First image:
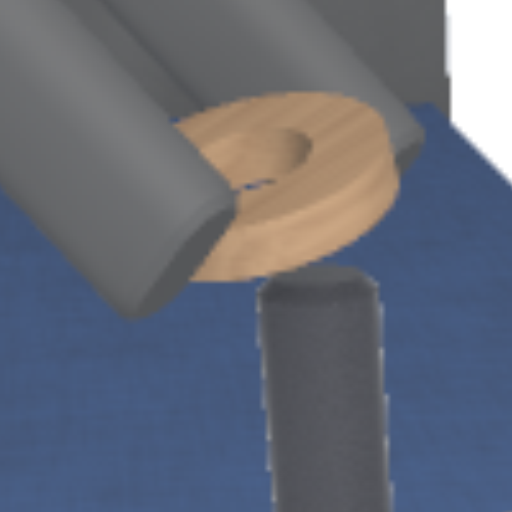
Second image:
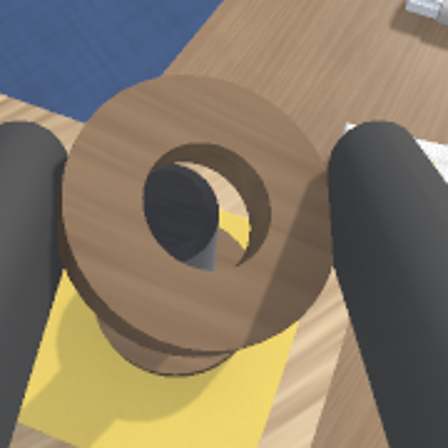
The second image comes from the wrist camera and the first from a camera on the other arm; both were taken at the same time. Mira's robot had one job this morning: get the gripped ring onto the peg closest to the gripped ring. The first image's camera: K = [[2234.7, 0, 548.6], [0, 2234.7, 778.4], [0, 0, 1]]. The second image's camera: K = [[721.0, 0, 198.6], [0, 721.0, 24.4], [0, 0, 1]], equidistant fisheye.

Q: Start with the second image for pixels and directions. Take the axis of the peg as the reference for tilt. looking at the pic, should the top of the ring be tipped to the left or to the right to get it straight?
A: left
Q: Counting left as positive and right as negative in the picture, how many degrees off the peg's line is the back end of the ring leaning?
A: -18°
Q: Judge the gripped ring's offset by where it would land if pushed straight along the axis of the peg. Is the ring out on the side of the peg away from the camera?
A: No
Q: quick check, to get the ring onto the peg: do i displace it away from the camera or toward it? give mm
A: away from the camera, 5.3 mm
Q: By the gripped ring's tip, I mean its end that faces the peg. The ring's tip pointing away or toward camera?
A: away
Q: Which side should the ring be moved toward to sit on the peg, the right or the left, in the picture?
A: left
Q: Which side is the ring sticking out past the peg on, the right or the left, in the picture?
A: right
